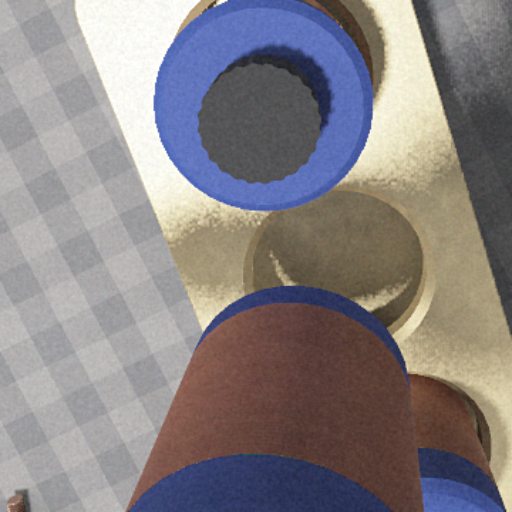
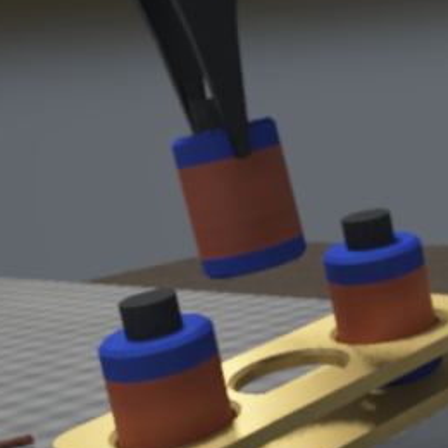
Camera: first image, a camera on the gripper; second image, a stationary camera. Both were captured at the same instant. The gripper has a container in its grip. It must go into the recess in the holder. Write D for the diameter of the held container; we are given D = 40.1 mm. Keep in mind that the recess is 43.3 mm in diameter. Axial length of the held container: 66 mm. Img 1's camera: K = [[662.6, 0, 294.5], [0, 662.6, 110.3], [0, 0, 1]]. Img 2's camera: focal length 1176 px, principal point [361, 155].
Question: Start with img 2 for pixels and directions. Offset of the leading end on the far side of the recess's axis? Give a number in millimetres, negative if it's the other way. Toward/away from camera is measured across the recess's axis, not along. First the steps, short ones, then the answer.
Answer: Img 2: leading end at [256, 265], recess at [288, 370]
Img 1: leading end at [299, 379], recess at [339, 277]
Let g be the gap along the axis, d the offset away from img 2's camera, and s the offset to the right in img 2
s ≈ -3.7 mm
In img 2 it looks 40.8 mm out along the axis: 0.95 g + 0.31 d = 40.8
In img 1 it looks -10.0 mm across the axis (right is positive): -0.91 d + 0.42 s = -10.0
Solving: g = 39.9 mm, d = 9.3 mm
So: 9.3
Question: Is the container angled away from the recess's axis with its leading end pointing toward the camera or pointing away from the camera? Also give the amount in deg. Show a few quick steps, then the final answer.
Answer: If it were straight, the container would be seen about 77° from end-on
It's seen about 82° from end-on
Its tail end leans 82 - 77 = 5° away from the camera, so its leading end points toward the camera
So: Toward, 5°
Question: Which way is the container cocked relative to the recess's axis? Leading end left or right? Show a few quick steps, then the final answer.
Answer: Leading end at [256, 265]
50 mm back along its center line: [224, 137]
If it were straight, that would be at [230, 137]
The difference has a component of 5.6 px left
At about 2.69 px/mm, that's 5.6 / 2.69 = 2.1 mm
Its tail end leans asin(2.1 / 50) = 2° that way, so its leading end points right
So: Right
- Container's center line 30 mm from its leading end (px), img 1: [280, 509]
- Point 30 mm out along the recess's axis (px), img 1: [349, 345]
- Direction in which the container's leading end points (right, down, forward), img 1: [0.10, -0.22, 0.97]
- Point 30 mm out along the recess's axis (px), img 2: [273, 294]
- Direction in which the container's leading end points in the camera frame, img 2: [0.24, 0.97, 0.07]
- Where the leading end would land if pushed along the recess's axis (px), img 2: [277, 364]
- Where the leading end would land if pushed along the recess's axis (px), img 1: [298, 280]
